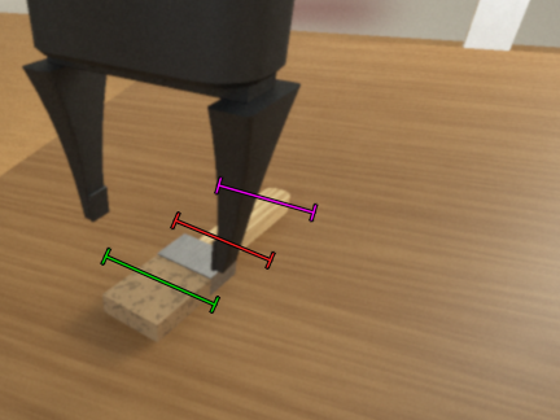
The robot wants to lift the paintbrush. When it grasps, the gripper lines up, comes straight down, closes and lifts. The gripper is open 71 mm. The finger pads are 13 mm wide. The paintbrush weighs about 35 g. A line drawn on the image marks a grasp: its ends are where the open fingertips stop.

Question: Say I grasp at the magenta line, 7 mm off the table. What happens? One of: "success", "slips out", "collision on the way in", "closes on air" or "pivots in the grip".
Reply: success
